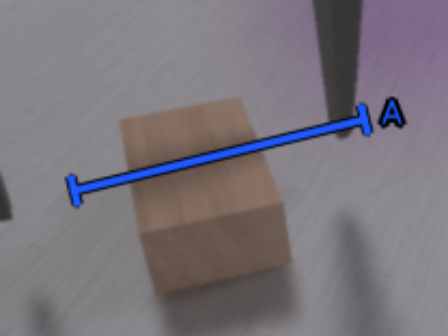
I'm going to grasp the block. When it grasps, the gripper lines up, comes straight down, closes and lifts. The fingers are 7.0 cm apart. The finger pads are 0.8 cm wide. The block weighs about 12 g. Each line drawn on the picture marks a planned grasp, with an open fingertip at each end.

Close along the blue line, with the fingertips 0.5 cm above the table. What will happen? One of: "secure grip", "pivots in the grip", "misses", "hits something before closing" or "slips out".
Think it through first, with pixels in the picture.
Open fingertips: (74, 190) and (364, 119)
Way in: clear.
The fingers overlap it by 1.0 cm from their tips.
Width at the pads: 3.0 cm
Once gripped, the pads press on it about 5° from head-on.
Weight: about 12 g
Center of mass: (201, 187), 1.6 cm horizontally from the middle of where it's gripped
The pads can hold that.
Answer: secure grip
